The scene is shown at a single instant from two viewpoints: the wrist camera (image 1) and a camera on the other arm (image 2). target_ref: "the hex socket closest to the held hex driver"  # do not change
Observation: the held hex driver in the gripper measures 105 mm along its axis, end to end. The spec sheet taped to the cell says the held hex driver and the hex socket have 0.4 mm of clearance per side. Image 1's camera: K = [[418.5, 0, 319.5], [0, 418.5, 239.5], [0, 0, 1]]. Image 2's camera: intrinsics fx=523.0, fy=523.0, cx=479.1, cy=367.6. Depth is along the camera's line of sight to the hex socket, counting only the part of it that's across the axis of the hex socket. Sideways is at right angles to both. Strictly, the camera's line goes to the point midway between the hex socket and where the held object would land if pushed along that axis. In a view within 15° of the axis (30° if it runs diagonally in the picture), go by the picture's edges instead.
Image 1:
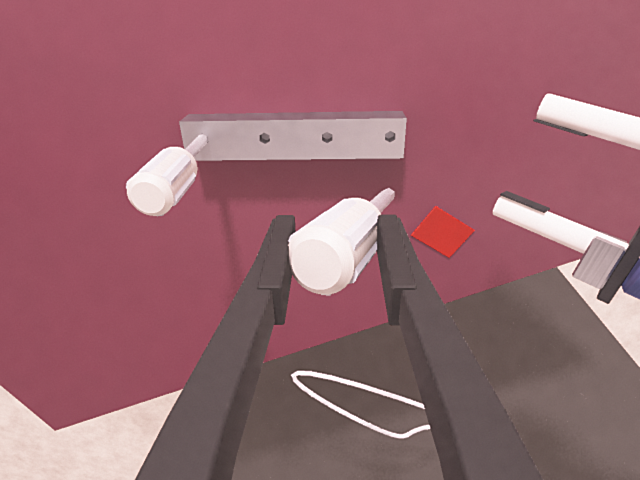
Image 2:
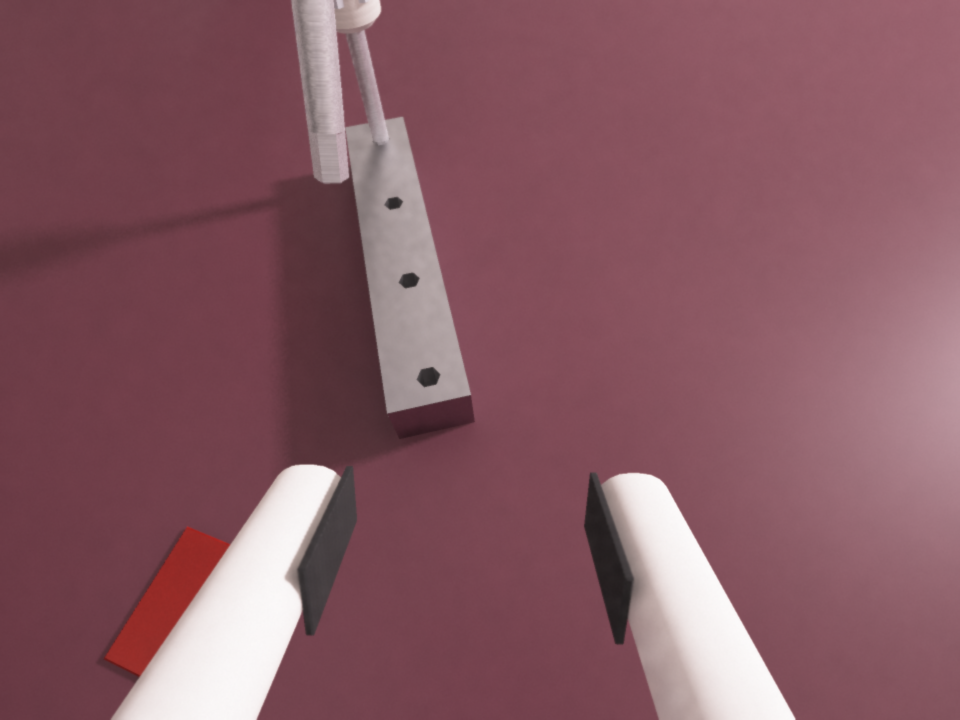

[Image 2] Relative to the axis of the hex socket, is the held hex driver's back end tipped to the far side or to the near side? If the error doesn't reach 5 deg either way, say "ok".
far side

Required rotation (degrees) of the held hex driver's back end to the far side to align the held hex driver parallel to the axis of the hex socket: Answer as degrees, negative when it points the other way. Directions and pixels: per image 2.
-17.9

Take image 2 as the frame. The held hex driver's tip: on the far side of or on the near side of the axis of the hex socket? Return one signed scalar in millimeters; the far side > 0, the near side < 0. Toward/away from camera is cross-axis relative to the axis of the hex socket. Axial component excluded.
10

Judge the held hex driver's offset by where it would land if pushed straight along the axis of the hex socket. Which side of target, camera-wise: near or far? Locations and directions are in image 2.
Far.

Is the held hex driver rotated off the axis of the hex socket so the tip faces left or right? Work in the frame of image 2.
left

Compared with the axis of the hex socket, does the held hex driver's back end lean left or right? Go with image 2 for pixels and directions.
right

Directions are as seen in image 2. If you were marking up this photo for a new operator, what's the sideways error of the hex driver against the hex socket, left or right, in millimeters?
Left, 8 mm

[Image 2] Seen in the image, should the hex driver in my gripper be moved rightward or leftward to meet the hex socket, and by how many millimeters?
Rightward, 8 mm

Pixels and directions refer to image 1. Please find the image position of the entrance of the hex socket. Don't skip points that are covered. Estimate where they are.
(390, 136)

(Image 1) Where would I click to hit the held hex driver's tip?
(388, 194)

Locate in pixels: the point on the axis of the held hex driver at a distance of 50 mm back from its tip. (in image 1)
(363, 218)

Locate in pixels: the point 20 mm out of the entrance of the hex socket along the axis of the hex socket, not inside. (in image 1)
(393, 145)

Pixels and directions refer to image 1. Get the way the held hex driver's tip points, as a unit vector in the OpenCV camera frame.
[0.36, -0.30, 0.89]

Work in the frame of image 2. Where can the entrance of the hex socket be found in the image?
(428, 376)

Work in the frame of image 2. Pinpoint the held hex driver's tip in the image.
(331, 179)

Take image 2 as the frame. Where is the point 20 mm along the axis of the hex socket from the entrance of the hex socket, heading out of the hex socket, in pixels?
(419, 343)

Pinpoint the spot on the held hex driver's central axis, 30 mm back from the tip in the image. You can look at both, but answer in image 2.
(313, 9)

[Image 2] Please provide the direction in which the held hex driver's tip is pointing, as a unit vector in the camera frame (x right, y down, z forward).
[-0.07, 0.78, 0.62]

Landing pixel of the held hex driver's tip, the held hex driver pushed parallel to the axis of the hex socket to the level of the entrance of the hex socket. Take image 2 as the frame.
(397, 361)

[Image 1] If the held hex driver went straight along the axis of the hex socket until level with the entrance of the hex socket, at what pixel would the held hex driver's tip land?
(376, 150)
